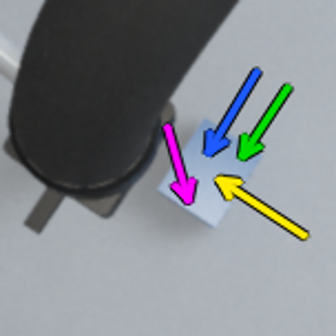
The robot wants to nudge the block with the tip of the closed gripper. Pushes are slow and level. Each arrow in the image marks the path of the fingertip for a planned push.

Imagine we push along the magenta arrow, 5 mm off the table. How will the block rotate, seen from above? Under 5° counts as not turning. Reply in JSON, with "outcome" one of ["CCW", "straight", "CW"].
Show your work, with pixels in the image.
The push goes from (167, 127) to (188, 200).
In the image, it goes mostly down.
The center of mass is at (209, 173).
The push's line passes left of the center of mass.
Pushing down, left of the center of mass, turns it counterclockwise.
Answer: {"outcome": "CCW"}
